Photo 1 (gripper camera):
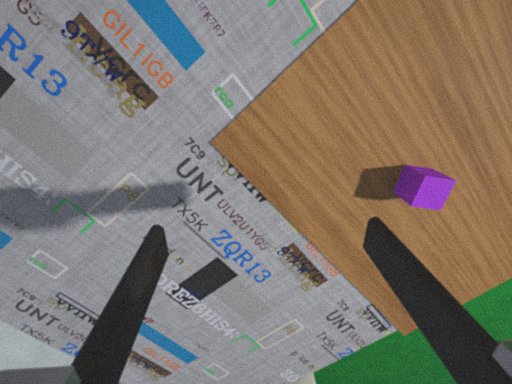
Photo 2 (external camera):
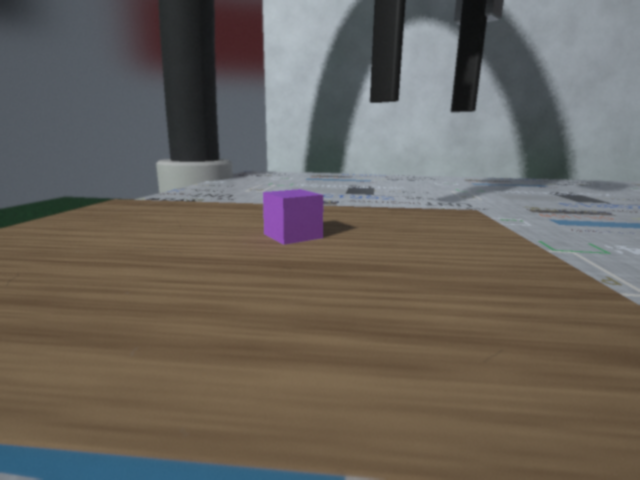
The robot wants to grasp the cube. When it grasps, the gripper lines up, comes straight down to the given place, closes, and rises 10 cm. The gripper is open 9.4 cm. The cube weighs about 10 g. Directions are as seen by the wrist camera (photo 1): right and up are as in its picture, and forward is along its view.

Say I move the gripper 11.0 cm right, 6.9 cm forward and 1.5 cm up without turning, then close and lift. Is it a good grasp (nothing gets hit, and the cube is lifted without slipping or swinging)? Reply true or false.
true

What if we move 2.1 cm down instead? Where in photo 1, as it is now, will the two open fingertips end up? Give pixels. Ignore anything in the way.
[167, 286] and [364, 276]

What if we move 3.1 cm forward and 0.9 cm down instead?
[185, 246] and [342, 240]

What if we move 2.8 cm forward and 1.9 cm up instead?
[184, 198] and [344, 193]

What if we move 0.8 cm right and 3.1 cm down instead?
[185, 307] and [381, 298]
